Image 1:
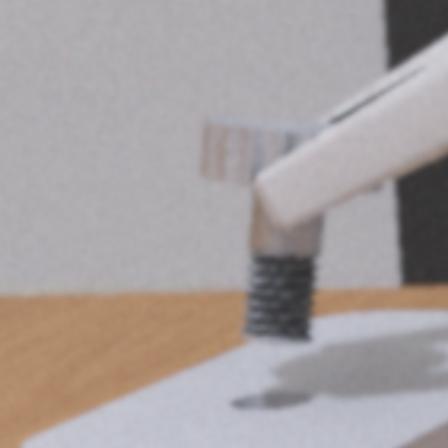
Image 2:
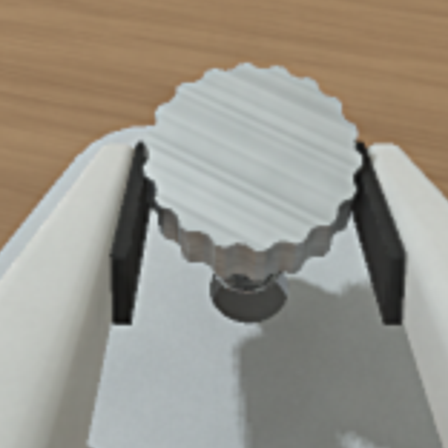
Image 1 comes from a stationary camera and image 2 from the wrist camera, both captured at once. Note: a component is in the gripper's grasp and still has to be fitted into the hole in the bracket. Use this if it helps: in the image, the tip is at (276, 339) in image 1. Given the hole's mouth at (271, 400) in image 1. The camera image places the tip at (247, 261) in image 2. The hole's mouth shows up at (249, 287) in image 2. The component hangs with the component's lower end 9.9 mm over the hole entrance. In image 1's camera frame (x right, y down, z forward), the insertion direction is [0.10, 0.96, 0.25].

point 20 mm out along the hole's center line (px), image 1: (262, 278)
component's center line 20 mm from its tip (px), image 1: (287, 214)
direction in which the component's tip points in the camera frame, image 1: [-0.07, 0.97, 0.22]
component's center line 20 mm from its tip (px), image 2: (250, 200)
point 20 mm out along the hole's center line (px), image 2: (244, 215)
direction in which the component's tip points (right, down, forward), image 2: [0.00, 0.64, 0.77]
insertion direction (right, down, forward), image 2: [0.05, 0.75, 0.65]
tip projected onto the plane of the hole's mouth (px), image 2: (249, 295)
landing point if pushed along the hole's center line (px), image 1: (280, 400)
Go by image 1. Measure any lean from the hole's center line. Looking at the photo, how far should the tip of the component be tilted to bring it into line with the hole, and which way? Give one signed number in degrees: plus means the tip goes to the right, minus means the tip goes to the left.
9°
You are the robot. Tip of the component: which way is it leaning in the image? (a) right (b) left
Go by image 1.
b
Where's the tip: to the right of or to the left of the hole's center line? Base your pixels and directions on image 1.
right
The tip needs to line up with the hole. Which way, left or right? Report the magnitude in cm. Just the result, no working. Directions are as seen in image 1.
left, 0.1 cm
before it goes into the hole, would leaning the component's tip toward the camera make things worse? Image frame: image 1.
yes
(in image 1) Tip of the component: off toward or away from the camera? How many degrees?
Toward, 3°
